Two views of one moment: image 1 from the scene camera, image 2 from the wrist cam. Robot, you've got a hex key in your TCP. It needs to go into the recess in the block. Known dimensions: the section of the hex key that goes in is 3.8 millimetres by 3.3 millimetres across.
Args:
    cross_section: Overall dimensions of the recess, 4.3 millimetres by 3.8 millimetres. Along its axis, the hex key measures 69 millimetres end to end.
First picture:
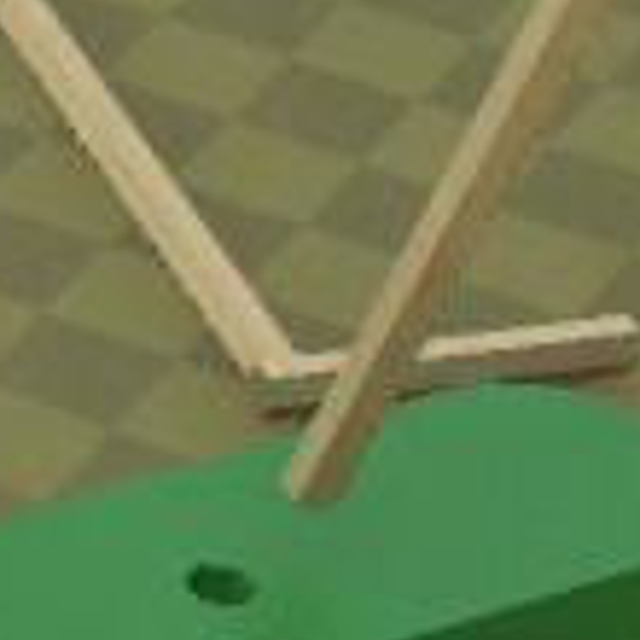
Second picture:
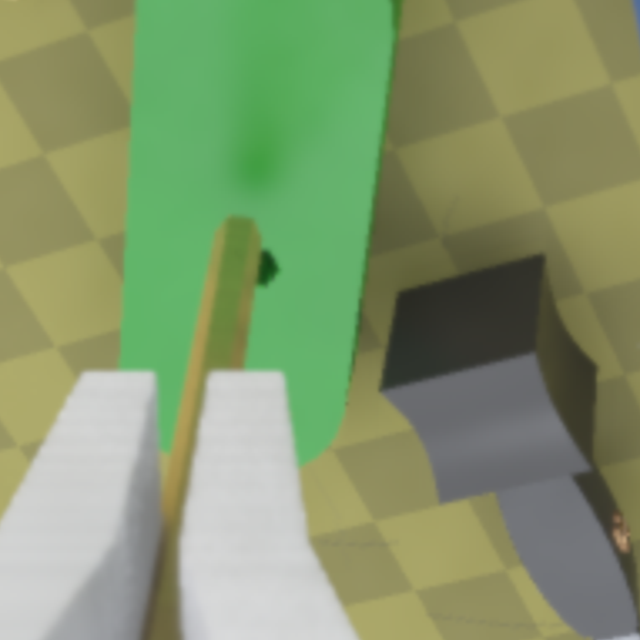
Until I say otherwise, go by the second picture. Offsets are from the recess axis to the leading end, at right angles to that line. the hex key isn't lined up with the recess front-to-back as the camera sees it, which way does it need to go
back, away from the camera

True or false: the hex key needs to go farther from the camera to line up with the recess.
True

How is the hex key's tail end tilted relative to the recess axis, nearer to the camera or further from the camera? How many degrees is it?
nearer, 16°

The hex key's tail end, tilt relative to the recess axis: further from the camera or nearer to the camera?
nearer
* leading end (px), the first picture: (307, 495)
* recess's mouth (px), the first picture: (220, 583)
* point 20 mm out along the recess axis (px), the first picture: (277, 294)
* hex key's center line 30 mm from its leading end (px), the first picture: (544, 57)
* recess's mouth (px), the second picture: (254, 267)
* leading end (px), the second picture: (238, 234)
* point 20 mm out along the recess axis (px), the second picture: (207, 430)
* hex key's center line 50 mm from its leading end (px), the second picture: (181, 572)
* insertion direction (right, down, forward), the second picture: [0.12, -0.55, 0.83]
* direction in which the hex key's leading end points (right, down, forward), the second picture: [0.00, -0.33, 0.94]
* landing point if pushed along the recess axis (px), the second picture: (247, 206)
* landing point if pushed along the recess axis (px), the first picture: (296, 548)

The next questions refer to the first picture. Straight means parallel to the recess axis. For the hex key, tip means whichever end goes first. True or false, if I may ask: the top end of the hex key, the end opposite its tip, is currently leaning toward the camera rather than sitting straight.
False

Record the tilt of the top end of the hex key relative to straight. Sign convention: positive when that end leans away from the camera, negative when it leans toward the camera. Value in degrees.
6°
